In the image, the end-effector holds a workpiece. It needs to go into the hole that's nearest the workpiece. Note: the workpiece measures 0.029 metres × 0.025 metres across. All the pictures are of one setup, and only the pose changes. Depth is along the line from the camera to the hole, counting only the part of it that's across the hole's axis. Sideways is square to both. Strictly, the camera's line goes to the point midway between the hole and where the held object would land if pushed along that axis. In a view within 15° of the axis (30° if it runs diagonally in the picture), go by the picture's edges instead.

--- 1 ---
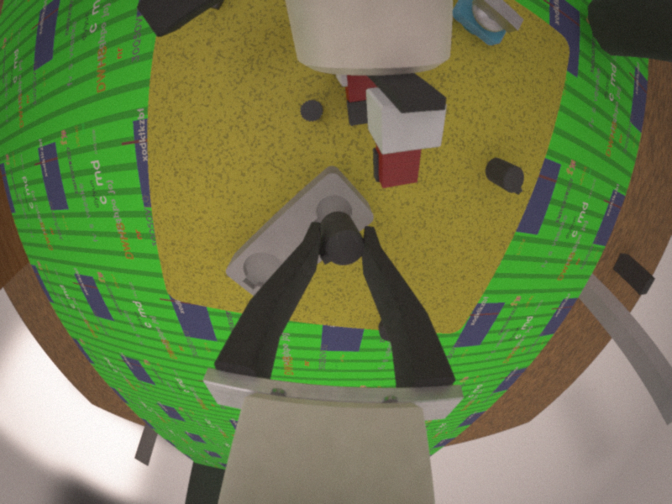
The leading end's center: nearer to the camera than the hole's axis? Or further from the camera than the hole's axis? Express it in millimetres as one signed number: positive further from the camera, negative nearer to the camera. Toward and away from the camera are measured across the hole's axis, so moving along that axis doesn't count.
2.5
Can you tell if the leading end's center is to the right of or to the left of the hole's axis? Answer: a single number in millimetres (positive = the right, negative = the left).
1.0
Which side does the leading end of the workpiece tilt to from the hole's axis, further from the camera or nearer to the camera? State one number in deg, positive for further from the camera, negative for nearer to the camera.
0.1
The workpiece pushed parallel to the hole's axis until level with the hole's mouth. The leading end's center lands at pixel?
[335, 215]
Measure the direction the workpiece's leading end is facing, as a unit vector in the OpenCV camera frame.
[-0.18, -0.50, 0.85]
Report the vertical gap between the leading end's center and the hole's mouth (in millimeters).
21.4

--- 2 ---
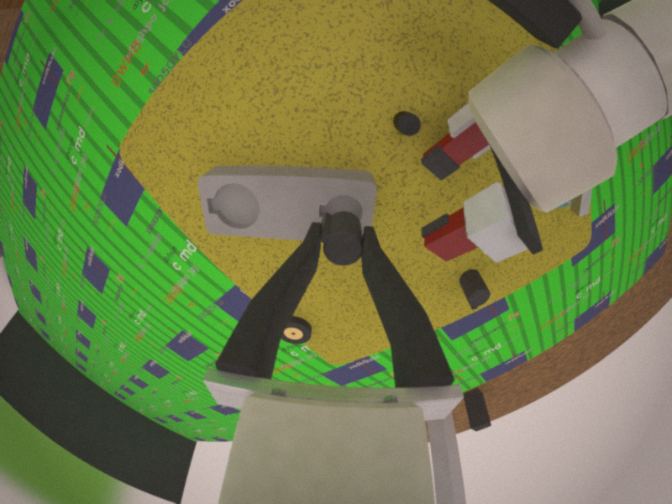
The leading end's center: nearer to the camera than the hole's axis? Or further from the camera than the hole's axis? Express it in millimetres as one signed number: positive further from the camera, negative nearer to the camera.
5.6
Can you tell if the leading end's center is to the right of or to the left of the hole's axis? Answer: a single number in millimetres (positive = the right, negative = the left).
0.5
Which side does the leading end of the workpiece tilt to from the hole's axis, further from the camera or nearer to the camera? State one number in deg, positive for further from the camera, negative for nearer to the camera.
2.7
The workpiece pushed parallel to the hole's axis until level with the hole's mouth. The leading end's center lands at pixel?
[344, 219]
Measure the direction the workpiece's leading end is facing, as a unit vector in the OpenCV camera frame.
[0.04, -0.52, 0.85]
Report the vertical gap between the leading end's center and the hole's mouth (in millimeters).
10.9

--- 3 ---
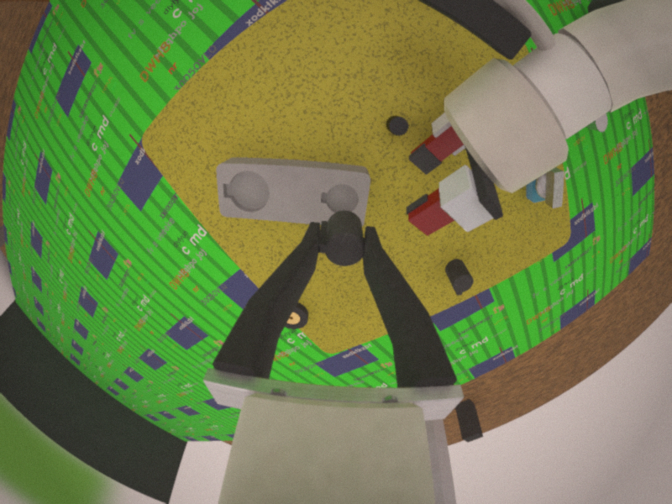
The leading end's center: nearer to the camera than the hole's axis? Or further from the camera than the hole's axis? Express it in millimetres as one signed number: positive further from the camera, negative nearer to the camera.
2.5
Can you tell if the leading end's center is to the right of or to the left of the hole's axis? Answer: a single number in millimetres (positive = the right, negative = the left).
2.8
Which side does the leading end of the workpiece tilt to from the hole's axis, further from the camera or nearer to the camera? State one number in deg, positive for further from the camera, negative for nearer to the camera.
-2.7
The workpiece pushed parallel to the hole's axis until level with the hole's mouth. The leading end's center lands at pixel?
[345, 202]
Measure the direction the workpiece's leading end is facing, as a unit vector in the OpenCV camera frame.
[0.02, -0.56, 0.83]
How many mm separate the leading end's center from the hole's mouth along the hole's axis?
Hard to tell at this size: probably 38 to 63 mm. A closer look would settle it.

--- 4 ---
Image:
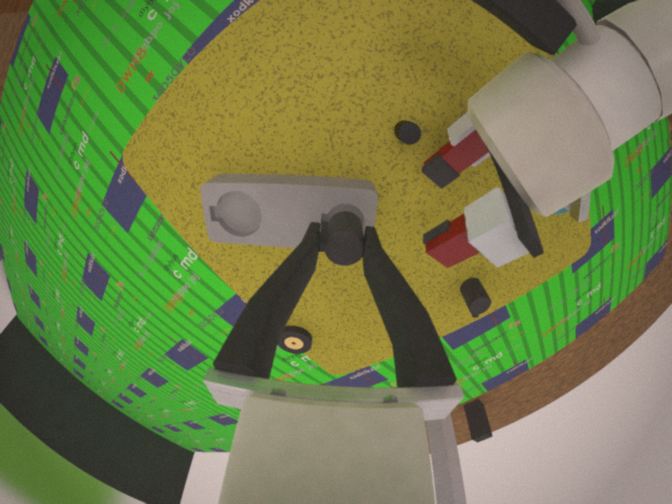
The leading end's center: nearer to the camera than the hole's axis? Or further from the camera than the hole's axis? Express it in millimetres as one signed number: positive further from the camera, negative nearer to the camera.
0.0
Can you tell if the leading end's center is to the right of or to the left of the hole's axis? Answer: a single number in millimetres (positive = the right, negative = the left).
0.0
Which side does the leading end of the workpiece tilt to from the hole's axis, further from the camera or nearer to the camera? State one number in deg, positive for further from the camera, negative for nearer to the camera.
0.0
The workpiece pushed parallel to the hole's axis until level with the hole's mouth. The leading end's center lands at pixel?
[345, 221]
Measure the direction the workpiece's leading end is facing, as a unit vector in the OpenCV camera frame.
[0.04, -0.52, 0.85]
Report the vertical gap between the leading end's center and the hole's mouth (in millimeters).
9.2

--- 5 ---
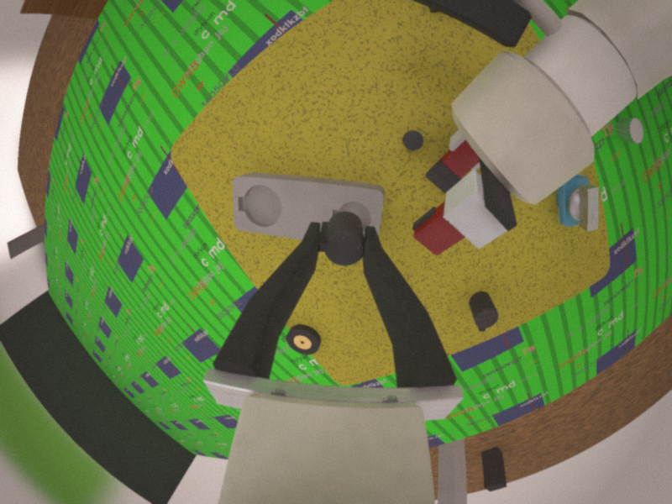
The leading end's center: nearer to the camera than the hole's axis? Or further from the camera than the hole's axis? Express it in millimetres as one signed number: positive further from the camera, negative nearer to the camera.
-1.6
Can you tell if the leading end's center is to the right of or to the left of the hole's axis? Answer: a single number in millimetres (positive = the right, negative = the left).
-2.6
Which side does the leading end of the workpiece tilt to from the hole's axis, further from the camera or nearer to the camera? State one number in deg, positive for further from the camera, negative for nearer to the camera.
-2.1
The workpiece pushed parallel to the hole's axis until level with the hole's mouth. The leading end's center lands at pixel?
[351, 215]
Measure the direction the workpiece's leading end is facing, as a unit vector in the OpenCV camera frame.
[0.04, -0.52, 0.85]
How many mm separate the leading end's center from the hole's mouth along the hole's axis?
Hard to tell at this size: probably 23 to 46 mm. A closer look would settle it.
